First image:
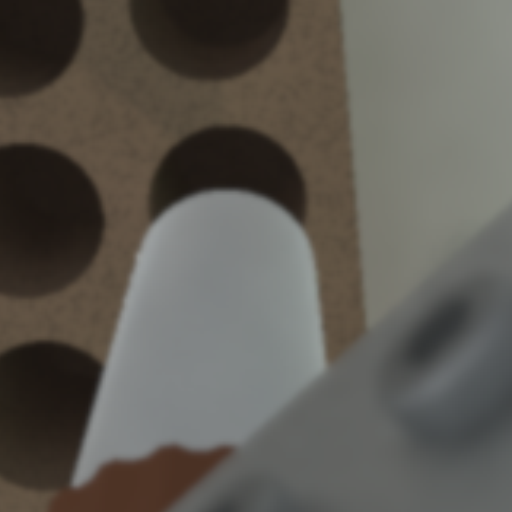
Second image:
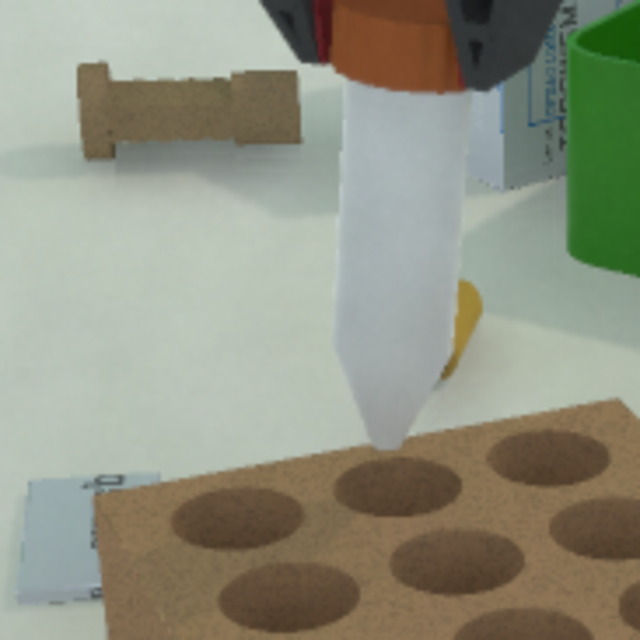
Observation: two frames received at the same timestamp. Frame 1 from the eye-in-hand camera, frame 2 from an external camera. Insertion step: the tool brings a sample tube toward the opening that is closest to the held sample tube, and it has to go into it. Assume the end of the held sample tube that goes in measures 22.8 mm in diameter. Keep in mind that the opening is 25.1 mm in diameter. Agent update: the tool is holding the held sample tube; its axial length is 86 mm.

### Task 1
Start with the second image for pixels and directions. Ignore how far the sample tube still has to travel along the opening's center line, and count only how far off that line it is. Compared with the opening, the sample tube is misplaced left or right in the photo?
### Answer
Left
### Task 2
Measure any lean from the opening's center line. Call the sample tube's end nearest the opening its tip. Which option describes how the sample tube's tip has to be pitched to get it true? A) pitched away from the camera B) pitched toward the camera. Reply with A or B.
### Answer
A
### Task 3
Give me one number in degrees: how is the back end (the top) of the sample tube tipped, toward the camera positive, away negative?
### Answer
-2°
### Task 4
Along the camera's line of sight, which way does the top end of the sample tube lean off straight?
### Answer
Away from the camera
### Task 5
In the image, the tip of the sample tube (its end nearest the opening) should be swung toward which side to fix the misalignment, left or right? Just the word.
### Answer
right
